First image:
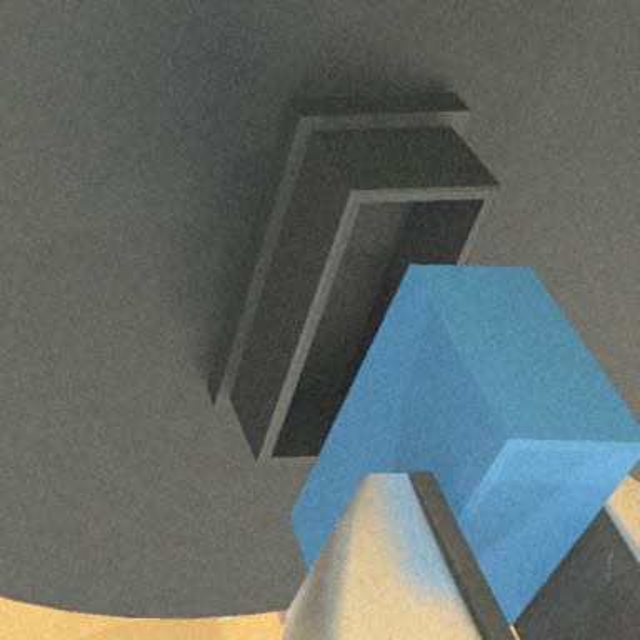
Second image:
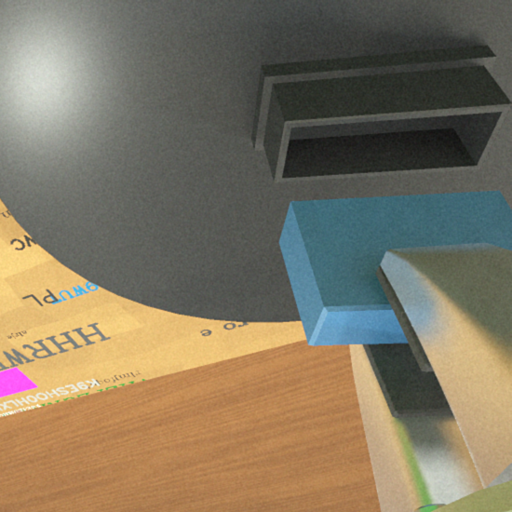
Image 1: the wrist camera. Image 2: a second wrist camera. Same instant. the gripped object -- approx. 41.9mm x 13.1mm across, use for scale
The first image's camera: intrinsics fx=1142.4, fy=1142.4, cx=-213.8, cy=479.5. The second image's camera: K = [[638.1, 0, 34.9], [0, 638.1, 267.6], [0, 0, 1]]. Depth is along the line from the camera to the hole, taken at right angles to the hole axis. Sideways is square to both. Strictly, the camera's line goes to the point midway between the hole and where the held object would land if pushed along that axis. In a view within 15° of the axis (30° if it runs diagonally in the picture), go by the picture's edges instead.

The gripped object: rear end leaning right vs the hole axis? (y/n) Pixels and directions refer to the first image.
no

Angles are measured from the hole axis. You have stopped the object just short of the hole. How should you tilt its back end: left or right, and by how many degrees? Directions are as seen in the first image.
Right, 3°

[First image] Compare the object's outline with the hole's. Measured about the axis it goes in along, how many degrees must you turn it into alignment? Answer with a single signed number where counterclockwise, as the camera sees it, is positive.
+2 degrees

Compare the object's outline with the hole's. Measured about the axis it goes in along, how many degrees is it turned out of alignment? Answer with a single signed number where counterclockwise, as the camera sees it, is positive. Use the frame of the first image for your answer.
-2 degrees

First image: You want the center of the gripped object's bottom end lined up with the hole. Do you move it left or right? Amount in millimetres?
1 mm right

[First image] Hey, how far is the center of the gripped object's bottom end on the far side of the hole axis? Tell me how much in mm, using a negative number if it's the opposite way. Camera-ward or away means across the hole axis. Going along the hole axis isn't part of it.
-6
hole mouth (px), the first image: (367, 341)
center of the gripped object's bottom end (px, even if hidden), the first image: (395, 401)
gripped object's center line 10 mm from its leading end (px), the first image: (422, 458)
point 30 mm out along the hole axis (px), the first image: (457, 496)
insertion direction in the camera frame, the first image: [0.00, -0.70, 0.71]
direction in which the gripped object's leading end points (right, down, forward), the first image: [0.04, -0.72, 0.69]
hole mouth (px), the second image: (385, 146)
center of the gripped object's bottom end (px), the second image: (382, 215)
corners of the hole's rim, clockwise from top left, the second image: (291, 127), (502, 111), (476, 165), (281, 178)
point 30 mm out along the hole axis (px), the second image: (430, 240)
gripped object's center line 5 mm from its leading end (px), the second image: (390, 232)
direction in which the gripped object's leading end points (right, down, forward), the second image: [0.03, -0.77, 0.63]
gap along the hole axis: 18 mm
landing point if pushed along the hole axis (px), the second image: (360, 162)
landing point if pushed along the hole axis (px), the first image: (345, 315)
